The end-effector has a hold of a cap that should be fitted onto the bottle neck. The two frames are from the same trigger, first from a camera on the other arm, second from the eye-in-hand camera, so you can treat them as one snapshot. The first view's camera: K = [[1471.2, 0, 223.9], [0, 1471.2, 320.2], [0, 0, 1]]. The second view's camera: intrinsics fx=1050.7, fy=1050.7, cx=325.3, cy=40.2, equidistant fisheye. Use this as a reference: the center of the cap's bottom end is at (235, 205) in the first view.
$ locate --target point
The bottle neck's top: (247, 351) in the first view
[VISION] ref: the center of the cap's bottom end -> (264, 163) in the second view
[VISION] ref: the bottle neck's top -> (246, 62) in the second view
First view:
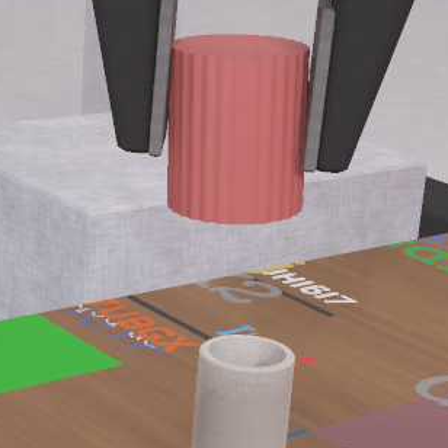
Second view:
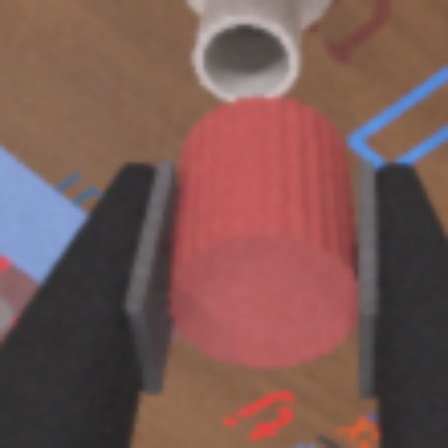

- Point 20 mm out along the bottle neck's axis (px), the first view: (259, 220)
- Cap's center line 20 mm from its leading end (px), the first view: (238, 62)
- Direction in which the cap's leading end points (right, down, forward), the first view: [-0.02, 0.94, 0.35]
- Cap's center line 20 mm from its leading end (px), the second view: (265, 289)
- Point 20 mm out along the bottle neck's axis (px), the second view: (234, 156)
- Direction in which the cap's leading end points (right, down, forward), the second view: [-0.05, -0.53, 0.85]
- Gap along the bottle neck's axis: 22 mm
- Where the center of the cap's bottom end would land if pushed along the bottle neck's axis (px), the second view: (273, 59)
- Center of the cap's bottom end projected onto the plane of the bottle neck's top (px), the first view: (222, 351)
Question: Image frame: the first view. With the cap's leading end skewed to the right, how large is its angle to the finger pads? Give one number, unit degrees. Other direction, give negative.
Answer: 4
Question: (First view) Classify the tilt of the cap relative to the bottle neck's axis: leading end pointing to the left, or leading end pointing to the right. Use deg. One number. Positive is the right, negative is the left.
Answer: 3
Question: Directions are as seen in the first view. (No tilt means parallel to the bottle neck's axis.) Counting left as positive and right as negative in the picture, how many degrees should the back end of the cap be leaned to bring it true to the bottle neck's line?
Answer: -3°
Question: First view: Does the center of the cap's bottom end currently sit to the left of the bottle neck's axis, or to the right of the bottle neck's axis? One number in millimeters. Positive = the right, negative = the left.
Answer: -4
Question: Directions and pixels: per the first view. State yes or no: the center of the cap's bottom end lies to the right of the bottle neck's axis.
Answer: No
